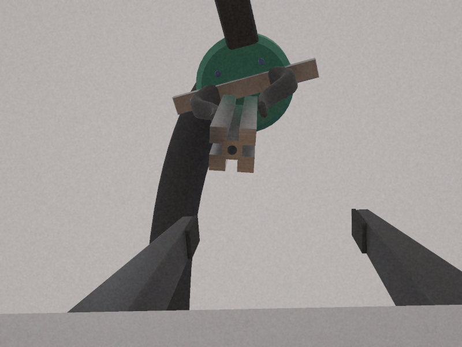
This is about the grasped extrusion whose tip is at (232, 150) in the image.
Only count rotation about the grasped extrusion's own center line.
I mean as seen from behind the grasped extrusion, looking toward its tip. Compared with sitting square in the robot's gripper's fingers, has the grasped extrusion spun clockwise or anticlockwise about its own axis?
anticlockwise
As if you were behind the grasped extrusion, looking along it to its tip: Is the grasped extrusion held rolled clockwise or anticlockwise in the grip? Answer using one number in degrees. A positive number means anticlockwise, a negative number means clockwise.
18.1
